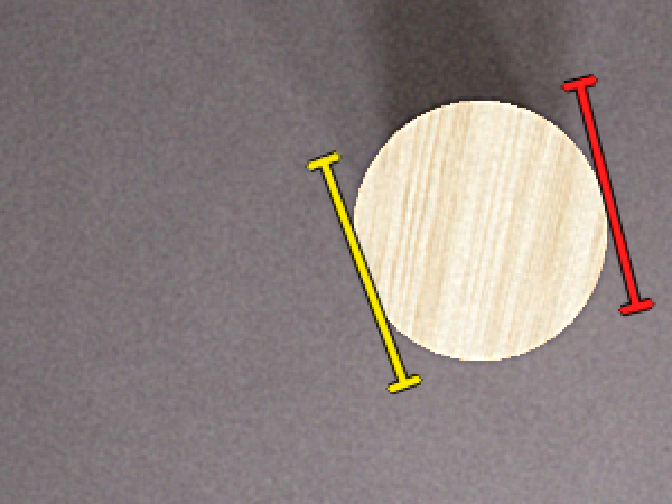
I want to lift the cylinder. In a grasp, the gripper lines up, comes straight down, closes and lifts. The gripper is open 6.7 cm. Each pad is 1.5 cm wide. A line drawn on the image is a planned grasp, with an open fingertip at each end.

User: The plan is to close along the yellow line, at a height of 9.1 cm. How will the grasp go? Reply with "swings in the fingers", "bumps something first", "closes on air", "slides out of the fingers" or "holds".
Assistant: slides out of the fingers
